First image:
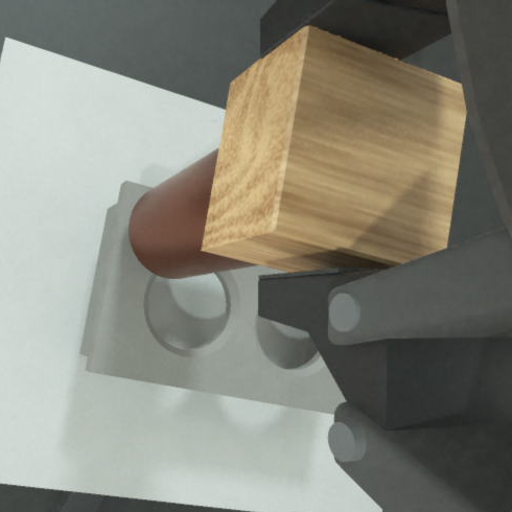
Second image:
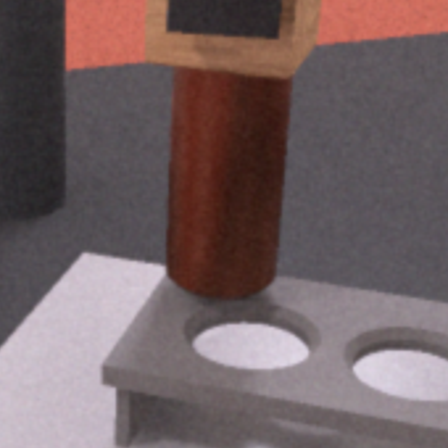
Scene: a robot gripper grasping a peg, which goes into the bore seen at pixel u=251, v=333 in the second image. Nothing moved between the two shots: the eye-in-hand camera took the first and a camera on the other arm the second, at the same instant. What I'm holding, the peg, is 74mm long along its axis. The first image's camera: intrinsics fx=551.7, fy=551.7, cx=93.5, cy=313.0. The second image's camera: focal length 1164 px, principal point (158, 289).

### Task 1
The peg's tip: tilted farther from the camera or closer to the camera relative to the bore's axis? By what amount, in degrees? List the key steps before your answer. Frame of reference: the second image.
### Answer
Tip at (220, 279)
50 mm back along its center line: (233, 65)
If it were straight, that would be at (232, 67)
The difference has a component of 1.6 px farther from the camera
At about 1.37 px/mm, that's 1.6 / 1.37 = 1.2 mm
Its tail end leans asin(1.2 / 50) = 1° that way, so its tip points closer to the camera
Final answer: 1° closer
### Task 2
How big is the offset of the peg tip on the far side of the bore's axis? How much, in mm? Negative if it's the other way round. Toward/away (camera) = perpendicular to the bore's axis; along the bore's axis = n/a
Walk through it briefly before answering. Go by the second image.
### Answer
The second image: tip at (220, 279), bore at (251, 333)
The first image: tip at (170, 232), bore at (193, 304)
Let g be the gap along the axis, d the offset away from the second image's camera, and s the offset to the right in the second image
s ≈ -7.8 mm
In the second image it looks 11.8 mm out along the axis: 0.87 g + 0.49 d + 0.01 s = 11.8
In the first image it looks -19.5 mm across the axis (down is positive): -1.0 d - 0.01 s = -19.5
Solving: g = 2.6 mm, d = 19.6 mm
Final answer: 19.6
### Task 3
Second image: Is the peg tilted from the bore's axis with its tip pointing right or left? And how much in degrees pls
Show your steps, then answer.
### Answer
Tip at (220, 279)
50 mm back along its center line: (233, 65)
If it were straight, that would be at (232, 67)
The difference has a component of 0.6 px right
At about 4.75 px/mm, that's 0.6 / 4.75 = 0.1 mm
Its tail end leans asin(0.1 / 50) = 0° that way
Final answer: 0°
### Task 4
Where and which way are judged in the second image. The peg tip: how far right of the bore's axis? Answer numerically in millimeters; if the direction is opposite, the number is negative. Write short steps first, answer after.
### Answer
Tip at (220, 279), bore at (251, 333)
Gap along the axis ≈ 2.7 mm
Pushed straight in, it lands at (219, 289)
Its miss has a component of 35.2 px left
Scale that way ≈ 4.49 px/mm
Offset = 35.2 / 4.49 = 7.8 mm
Final answer: -7.8
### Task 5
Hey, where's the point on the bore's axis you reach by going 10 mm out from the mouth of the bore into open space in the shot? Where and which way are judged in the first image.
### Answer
(210, 304)
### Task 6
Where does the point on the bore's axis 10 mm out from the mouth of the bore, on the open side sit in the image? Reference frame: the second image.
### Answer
(254, 292)
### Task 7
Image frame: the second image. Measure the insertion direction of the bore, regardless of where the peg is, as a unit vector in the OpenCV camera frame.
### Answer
[-0.03, 0.89, 0.46]
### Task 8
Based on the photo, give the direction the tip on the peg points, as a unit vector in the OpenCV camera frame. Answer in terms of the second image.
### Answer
[-0.03, 0.90, 0.44]
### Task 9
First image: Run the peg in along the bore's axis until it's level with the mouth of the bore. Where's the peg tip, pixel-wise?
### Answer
(166, 234)
